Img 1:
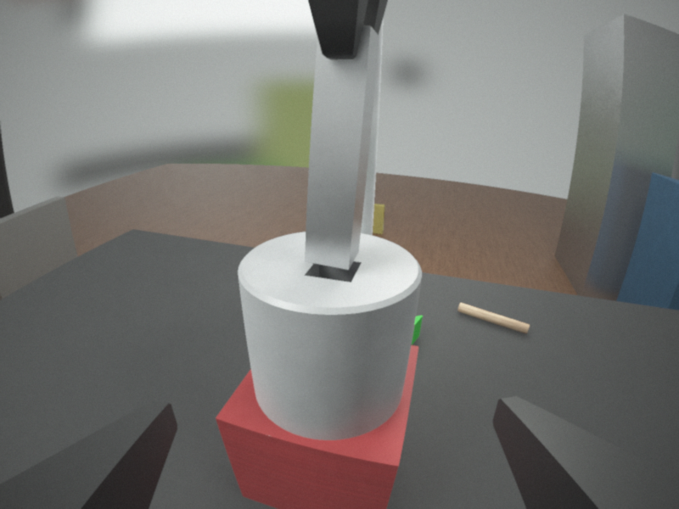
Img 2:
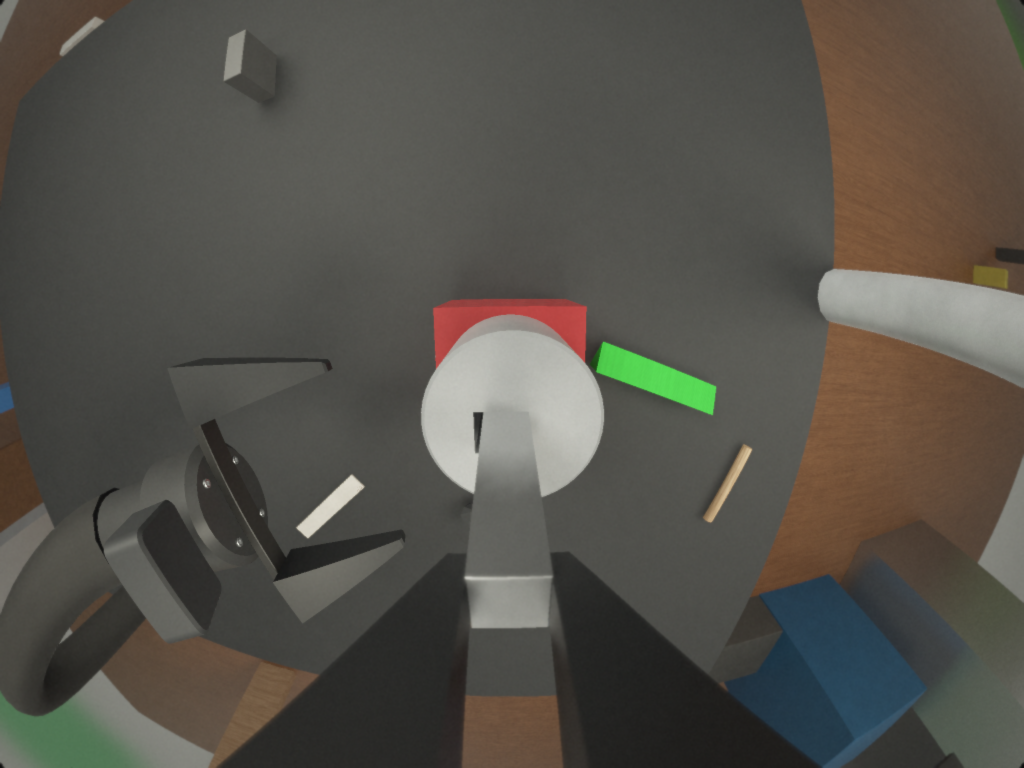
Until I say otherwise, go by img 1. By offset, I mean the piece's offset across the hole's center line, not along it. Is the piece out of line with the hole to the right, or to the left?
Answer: left
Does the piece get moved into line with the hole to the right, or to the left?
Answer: right
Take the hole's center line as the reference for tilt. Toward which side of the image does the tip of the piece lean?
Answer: Left
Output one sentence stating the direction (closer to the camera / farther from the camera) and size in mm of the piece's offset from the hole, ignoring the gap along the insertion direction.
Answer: The piece is 4.4 mm farther from the camera.
